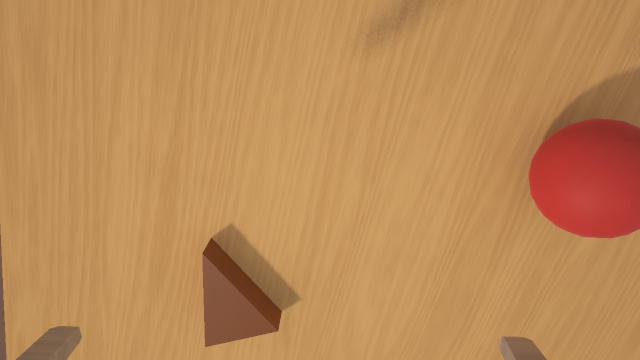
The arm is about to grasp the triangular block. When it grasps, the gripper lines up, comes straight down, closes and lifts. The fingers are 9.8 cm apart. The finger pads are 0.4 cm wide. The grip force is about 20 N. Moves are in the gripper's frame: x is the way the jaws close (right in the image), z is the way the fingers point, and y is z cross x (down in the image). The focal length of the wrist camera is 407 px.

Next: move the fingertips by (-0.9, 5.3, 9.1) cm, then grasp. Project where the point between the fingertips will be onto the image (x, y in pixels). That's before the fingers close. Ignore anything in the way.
(291, 288)

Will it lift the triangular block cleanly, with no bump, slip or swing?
Yes.
